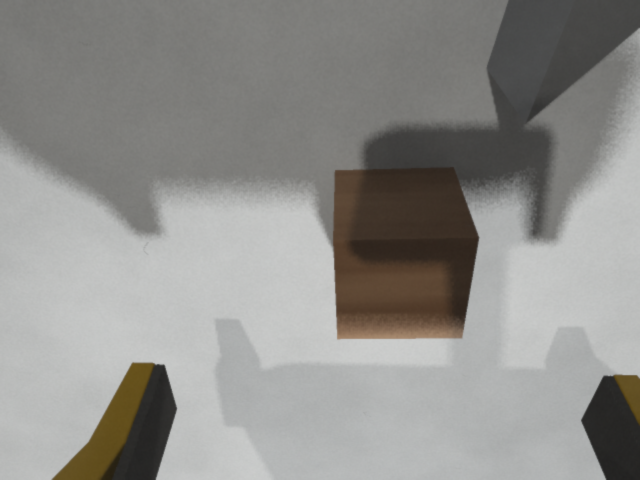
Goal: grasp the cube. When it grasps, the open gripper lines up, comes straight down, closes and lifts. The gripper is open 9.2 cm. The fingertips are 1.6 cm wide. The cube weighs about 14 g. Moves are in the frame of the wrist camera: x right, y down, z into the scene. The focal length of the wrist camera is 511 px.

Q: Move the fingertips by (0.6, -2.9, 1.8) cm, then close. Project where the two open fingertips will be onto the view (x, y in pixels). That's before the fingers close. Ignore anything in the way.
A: (214, 253) and (574, 260)

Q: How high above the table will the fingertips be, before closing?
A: 0.6 cm

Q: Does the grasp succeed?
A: Yes.

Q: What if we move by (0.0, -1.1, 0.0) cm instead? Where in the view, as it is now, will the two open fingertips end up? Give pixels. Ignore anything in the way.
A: (171, 337) and (590, 347)

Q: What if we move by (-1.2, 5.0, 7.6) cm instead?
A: (198, 462) and (448, 470)
